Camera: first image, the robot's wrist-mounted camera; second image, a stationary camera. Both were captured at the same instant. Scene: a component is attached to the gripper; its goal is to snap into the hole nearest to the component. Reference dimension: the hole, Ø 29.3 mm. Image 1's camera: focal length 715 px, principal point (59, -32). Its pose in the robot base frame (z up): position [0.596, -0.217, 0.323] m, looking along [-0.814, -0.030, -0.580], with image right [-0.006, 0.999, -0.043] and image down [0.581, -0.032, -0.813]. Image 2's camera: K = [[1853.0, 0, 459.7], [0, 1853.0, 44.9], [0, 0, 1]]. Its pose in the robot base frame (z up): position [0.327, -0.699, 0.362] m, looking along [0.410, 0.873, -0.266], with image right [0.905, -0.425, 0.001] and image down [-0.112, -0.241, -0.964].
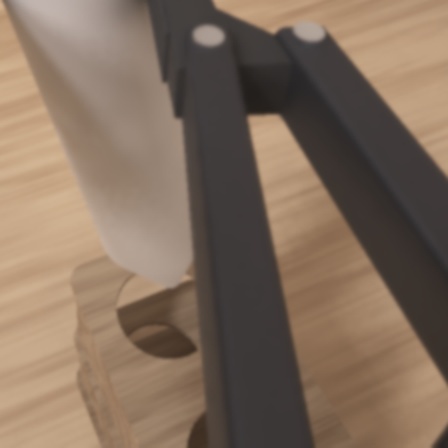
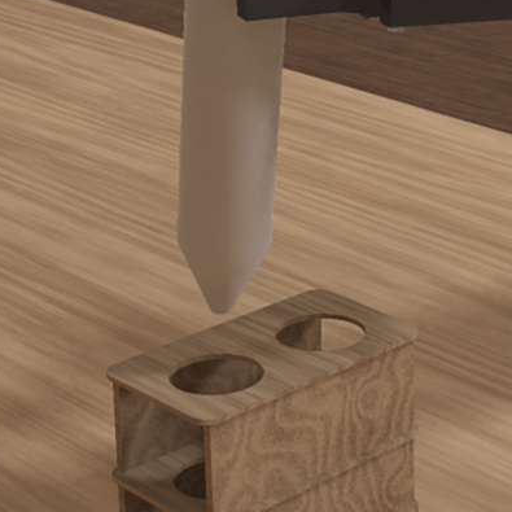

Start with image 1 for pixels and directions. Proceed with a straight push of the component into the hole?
No. Tilt the component's upper end 13° right and 3° to the far side, pivoting on its tip. Move the component 0.6 mm left and 2.2 mm to the far side. Then slide it straight in.

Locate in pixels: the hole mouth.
(165, 309)

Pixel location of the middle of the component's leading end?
(169, 276)

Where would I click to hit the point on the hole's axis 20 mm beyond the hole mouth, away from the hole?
(168, 271)

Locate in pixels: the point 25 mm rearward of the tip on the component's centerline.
(152, 224)

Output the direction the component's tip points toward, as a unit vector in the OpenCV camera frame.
[0.27, 0.78, 0.56]

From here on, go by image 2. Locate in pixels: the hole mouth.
(216, 374)

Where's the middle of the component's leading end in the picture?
(221, 307)

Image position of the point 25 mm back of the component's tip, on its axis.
(224, 238)

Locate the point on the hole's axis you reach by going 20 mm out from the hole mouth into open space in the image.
(214, 313)

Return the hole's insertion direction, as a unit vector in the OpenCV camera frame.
[0.00, 0.96, 0.27]

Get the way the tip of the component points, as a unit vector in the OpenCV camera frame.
[-0.10, 0.88, 0.46]

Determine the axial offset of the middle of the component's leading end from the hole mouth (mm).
21.5

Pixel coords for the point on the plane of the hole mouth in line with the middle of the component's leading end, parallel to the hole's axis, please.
(223, 372)

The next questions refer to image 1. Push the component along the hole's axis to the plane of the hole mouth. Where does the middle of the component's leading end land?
(166, 316)
